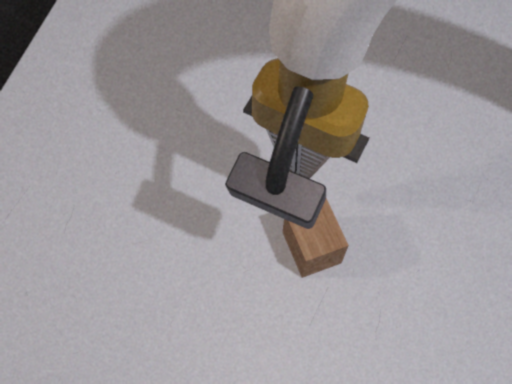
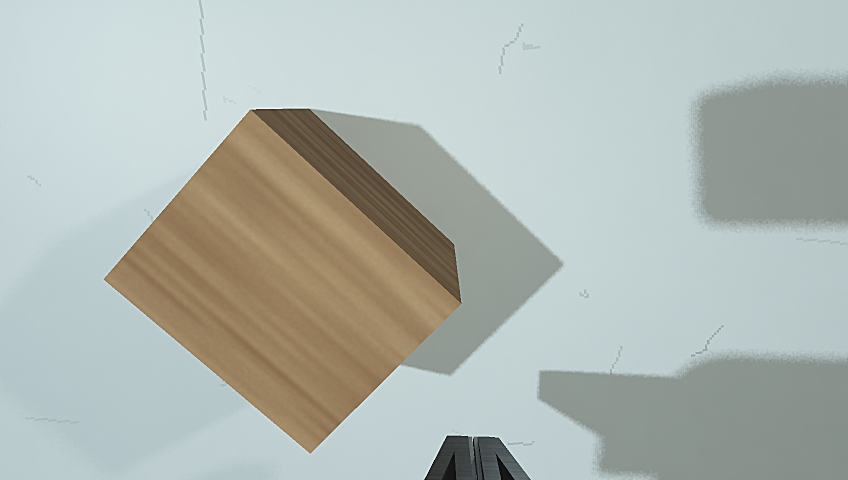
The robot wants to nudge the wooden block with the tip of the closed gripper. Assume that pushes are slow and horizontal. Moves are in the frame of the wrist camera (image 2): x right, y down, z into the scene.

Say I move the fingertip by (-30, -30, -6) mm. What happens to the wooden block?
It slides along with almost no turn.
